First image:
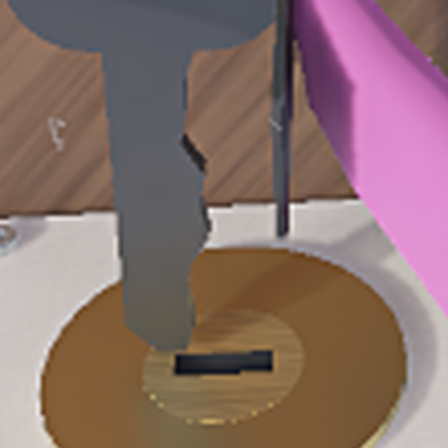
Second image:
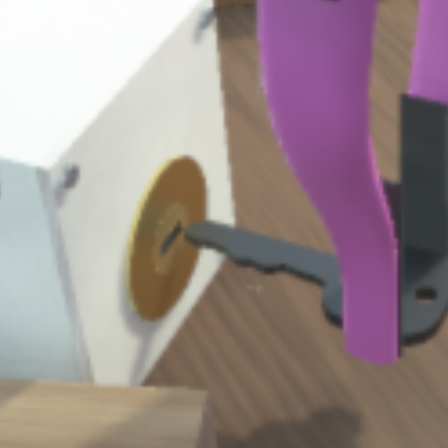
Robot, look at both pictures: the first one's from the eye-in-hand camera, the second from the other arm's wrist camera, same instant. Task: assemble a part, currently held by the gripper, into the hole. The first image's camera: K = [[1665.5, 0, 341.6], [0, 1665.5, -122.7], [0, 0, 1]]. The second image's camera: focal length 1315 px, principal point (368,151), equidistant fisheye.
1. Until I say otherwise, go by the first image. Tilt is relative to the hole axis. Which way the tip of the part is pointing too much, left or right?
It points too much to the left.
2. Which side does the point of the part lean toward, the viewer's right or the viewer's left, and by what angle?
The viewer's left, 3°
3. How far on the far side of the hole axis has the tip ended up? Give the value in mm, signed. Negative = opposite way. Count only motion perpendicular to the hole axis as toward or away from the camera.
2.2
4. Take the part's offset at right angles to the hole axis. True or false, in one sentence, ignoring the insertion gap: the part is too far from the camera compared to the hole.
True, it is too far from the camera.
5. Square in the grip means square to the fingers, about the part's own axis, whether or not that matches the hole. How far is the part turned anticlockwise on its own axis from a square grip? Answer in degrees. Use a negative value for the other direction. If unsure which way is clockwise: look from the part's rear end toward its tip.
0
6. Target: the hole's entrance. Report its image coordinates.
(223,363)
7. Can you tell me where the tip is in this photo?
(173,344)
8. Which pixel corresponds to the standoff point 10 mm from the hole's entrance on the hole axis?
(212,271)
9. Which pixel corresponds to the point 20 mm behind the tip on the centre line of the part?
(160,154)
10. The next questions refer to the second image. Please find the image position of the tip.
(186,232)
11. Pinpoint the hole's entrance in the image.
(170,239)
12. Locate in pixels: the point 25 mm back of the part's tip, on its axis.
(306,266)
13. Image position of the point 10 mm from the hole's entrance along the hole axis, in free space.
(219,251)
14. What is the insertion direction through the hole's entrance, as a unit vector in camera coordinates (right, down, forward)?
[-0.94, -0.20, 0.28]
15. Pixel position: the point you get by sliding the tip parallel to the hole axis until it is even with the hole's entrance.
(181,231)
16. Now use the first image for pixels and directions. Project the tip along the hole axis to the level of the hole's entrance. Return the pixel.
(175,353)
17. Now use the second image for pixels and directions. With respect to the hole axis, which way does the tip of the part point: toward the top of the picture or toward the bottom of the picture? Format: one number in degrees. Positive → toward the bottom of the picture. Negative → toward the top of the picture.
-2
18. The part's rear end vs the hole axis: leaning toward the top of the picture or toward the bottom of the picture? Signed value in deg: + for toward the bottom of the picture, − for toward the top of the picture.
2
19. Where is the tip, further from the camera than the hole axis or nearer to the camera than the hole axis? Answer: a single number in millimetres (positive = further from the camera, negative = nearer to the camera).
4.1
